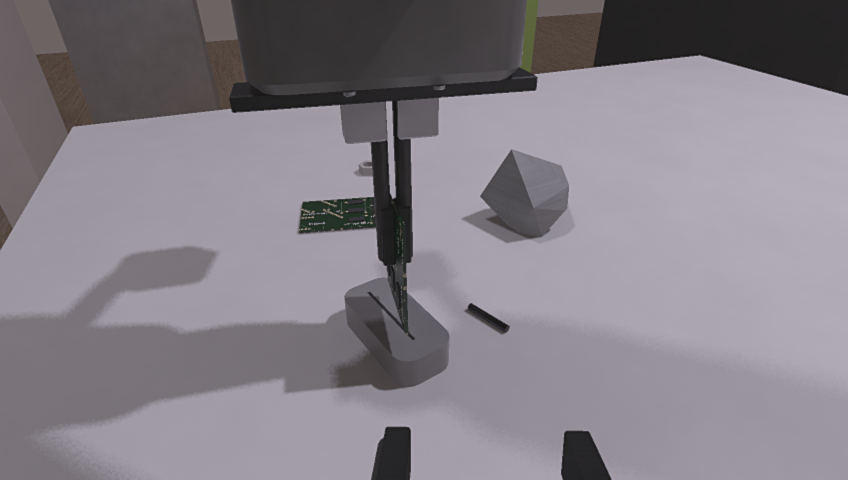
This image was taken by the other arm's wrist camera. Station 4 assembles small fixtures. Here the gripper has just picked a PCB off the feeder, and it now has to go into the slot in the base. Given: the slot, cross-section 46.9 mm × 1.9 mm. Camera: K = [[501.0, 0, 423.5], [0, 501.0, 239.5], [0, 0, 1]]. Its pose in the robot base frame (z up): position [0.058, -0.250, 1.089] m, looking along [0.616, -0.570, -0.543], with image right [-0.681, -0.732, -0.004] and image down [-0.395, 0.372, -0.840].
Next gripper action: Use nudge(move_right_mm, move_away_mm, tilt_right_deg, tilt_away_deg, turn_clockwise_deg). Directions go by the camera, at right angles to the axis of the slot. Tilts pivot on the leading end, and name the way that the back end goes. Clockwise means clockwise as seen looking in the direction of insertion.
nudge(-4.1, 6.7, 0, -2, -21)
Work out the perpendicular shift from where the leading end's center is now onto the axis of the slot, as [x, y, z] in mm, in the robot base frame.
[7.8, -0.9, 0.0]
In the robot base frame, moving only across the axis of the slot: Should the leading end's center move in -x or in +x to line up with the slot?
+x
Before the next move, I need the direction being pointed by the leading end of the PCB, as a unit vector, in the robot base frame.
[-0.03, 0.02, -1.00]
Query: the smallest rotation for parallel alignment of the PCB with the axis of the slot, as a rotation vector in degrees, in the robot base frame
[-1, -2, 0]
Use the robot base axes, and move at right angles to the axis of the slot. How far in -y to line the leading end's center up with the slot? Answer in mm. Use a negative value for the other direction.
0.9
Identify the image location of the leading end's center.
[397, 305]
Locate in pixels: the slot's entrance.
[389, 314]
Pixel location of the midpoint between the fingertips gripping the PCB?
[395, 258]
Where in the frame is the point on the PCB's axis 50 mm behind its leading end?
[393, 219]
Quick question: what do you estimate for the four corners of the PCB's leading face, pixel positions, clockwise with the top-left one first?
[387, 280], [390, 280], [408, 333], [405, 334]
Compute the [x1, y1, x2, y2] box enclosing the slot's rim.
[367, 291, 415, 340]
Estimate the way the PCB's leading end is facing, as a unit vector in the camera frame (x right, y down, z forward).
[0.01, 0.86, 0.51]
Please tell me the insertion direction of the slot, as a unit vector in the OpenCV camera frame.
[0.00, 0.84, 0.54]
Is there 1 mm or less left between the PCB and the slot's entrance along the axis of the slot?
No
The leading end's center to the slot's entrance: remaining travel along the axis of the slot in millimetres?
11.7 mm
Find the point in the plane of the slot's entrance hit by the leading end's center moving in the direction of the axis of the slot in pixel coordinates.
[398, 322]
